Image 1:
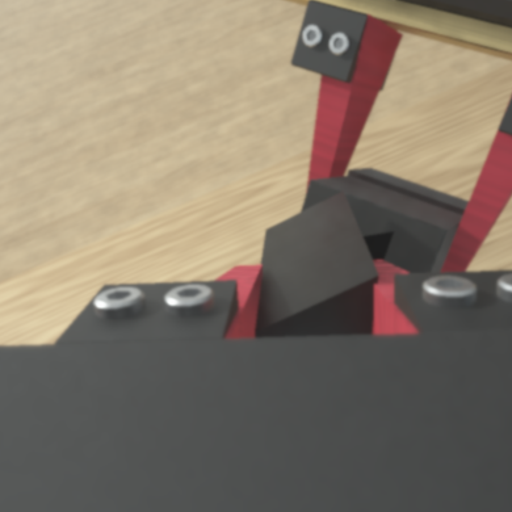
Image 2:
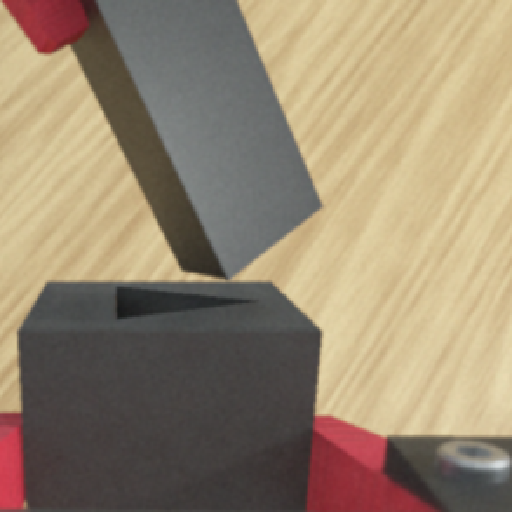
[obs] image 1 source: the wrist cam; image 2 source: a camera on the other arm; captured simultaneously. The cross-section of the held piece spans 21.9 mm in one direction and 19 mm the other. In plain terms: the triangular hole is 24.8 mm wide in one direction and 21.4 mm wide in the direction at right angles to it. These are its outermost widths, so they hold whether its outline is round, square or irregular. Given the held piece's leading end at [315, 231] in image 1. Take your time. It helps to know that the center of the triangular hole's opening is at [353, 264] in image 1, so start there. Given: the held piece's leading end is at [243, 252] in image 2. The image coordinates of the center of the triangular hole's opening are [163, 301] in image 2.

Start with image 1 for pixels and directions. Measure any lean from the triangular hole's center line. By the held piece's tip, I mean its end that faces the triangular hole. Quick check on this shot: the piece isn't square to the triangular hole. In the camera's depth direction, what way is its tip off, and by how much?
Away from the camera, 21.1°
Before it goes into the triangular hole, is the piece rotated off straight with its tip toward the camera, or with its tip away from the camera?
It's rotated with its tip away from the camera.
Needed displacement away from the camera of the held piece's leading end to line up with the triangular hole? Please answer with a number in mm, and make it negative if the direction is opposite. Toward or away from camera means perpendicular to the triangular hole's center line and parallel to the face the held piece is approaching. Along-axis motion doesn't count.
-3.3
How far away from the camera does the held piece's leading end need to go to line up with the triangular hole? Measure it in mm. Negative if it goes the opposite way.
-3.3
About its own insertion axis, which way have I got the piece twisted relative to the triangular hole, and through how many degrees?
Counterclockwise, through 12.6 degrees.
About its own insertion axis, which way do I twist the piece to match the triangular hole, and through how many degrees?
Clockwise, through 12.6 degrees.
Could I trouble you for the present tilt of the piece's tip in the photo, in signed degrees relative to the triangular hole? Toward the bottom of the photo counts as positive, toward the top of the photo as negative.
-18.1°
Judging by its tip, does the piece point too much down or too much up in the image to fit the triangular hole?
up
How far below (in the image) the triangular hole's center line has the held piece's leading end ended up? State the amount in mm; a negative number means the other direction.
-11.8
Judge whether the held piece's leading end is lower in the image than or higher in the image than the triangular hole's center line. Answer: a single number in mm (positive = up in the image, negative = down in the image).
11.8
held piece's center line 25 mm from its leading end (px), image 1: [319, 264]
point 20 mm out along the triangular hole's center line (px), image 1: [324, 279]
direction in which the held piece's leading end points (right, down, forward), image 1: [0.05, -0.33, 0.94]
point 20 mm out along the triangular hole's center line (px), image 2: [165, 156]
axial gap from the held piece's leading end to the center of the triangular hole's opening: 7.9 mm
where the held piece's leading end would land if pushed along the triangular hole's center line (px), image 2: [240, 310]
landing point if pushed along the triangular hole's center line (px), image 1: [326, 228]
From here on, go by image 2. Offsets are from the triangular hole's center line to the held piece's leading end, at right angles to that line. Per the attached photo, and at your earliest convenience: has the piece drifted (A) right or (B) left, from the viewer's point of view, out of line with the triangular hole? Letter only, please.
A
